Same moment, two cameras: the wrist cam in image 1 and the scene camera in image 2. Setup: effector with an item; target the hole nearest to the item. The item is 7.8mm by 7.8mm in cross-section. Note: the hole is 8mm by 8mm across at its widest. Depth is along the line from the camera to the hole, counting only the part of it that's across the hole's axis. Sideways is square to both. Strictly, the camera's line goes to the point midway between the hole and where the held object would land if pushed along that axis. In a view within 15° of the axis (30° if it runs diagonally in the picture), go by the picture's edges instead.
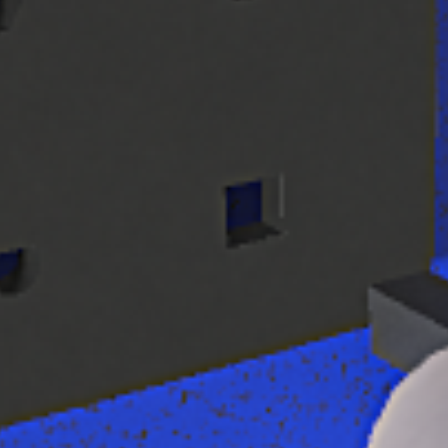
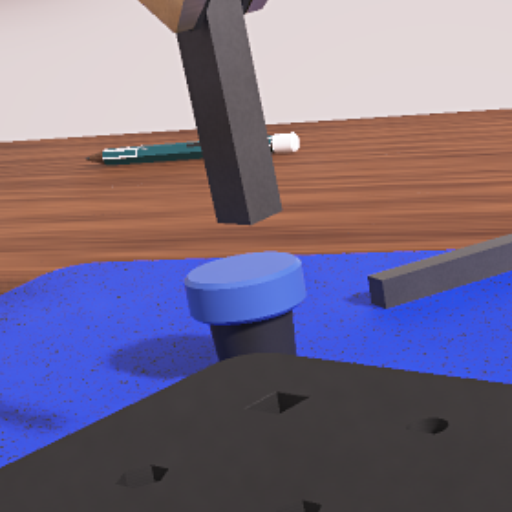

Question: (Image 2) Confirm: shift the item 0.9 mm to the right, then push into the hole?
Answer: No. That move goes the wrong way. Tilt the item's back end 3 degrees further from the camera, pivoting on its tip. Shift the item 0.9 mm to the left. Then push it straight in.
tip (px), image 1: [400, 311]
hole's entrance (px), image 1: [255, 211]
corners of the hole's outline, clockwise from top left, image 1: [225, 187], [282, 175], [283, 234], [228, 248]
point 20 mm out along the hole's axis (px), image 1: [339, 264]
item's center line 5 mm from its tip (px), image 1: [425, 325]
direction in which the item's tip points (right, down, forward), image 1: [-0.64, -0.18, 0.75]
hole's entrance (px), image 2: [277, 402]
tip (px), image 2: [250, 216]
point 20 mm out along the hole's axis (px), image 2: [258, 293]
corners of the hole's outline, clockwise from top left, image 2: [245, 408], [276, 391], [309, 396], [278, 413]
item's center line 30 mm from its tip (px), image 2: [212, 37]
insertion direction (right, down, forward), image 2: [0.13, 0.95, 0.28]
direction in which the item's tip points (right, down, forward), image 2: [0.15, 0.93, 0.33]
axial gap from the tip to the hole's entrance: 33.4 mm
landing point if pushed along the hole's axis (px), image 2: [282, 401]
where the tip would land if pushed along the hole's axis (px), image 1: [250, 217]
